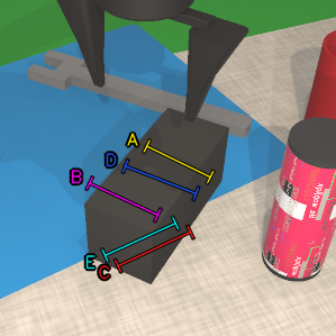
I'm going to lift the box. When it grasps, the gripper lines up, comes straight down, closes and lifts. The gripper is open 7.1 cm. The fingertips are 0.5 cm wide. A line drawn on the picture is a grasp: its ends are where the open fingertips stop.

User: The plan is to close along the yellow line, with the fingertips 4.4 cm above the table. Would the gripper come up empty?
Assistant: No
